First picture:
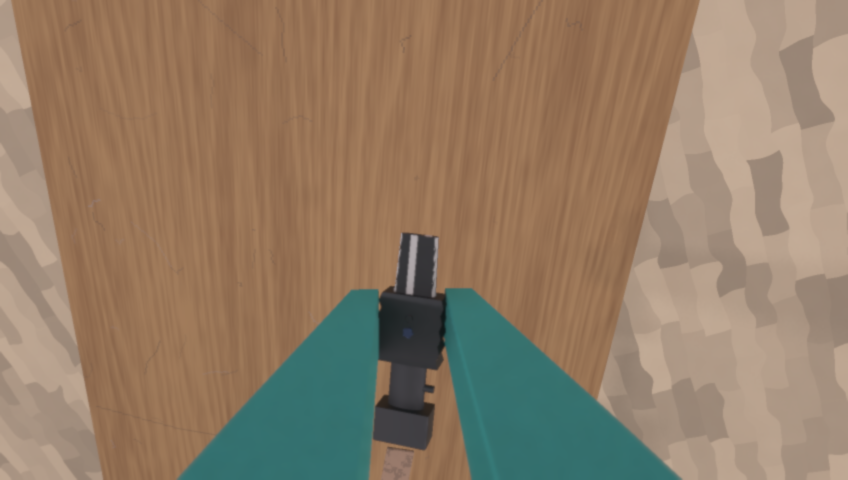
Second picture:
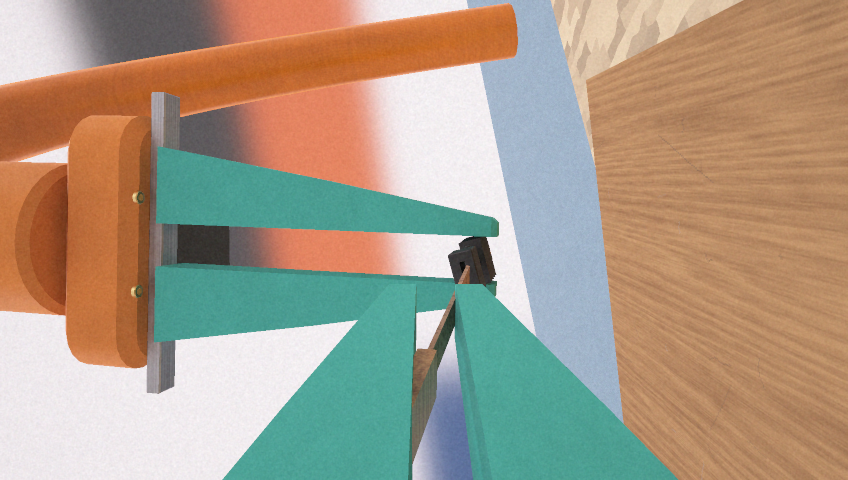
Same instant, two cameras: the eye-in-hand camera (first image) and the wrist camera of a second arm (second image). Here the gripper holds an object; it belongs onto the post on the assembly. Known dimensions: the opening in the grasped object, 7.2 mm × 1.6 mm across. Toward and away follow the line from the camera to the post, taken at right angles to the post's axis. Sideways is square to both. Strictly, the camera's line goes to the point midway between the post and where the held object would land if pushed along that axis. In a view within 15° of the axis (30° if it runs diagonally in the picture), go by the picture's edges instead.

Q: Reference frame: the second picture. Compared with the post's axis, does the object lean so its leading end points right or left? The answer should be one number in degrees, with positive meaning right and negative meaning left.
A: -4
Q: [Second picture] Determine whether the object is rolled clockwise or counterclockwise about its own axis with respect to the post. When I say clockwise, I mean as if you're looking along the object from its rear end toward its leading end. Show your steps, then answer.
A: Across its leading end, its midline runs from [459, 252] to [470, 294]
Matched to the post, that would run from [465, 251] to [464, 295]
So it's rolled about 17° clockwise
Final answer: Clockwise
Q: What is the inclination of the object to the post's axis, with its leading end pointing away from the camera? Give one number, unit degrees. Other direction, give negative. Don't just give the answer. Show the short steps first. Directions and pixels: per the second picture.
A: Leading end at [464, 273]
30 mm back along its center line: [479, 258]
If it were straight, that would be at [475, 249]
The difference has a component of 6.4 px away from the camera
At about 2.81 px/mm, that's 6.4 / 2.81 = 2.3 mm
Its rear end leans asin(2.3 / 30) = 4° that way, so its leading end points towards the camera
Final answer: -4
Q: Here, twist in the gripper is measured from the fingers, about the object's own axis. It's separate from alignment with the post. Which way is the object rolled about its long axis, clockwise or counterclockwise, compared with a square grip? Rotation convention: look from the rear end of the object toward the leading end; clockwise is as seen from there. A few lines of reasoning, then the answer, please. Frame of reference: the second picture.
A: Across its leading end, its midline runs from [459, 252] to [470, 294]
Square in the fingers, that would run from [465, 251] to [464, 295]
So it's rolled about 16° clockwise
Final answer: Clockwise
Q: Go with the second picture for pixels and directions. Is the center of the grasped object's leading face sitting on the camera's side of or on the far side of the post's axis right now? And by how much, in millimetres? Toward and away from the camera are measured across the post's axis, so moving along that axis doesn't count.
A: Far side, 0.6 mm
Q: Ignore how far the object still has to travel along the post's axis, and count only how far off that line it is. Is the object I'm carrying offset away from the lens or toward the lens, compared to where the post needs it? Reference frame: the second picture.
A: It's offset away from the lens.
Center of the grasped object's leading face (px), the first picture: [402, 438]
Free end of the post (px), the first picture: [400, 449]
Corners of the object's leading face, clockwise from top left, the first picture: [381, 426], [432, 436], [425, 451], [371, 440]
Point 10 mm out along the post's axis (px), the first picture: [408, 412]
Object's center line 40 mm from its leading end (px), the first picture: [416, 277]
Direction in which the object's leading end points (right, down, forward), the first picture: [-0.08, 0.98, 0.16]
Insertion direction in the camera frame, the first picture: [-0.18, 0.96, 0.20]
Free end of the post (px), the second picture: [467, 276]
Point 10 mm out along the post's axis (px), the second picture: [471, 267]
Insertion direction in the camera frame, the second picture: [-0.19, 0.21, -0.96]
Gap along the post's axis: 3.6 mm
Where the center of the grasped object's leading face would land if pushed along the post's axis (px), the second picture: [463, 277]
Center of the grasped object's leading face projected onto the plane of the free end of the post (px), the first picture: [400, 452]
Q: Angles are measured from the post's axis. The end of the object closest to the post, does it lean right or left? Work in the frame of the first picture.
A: It leans right.
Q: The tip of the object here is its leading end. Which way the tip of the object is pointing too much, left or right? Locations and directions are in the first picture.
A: It points too much to the right.
